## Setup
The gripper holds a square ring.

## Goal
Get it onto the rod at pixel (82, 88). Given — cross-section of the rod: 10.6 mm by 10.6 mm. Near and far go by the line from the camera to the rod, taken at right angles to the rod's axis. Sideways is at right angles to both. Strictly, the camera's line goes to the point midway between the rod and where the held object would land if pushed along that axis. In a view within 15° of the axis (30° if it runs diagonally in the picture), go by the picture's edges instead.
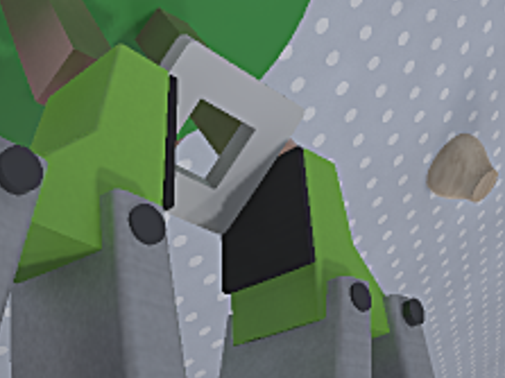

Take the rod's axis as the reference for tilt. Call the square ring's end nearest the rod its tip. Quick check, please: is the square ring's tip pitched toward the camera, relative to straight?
No
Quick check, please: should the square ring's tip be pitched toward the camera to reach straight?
Yes
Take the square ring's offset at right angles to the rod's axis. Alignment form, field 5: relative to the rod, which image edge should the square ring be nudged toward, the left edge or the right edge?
Left edge
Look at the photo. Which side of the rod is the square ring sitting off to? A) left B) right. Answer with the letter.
B
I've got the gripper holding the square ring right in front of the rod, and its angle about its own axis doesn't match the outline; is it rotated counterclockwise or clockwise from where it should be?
It's rotated 2.8° clockwise from where it should be.
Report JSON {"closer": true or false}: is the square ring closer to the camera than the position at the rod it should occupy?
{"closer": false}
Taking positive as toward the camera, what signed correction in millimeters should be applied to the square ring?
+11 mm
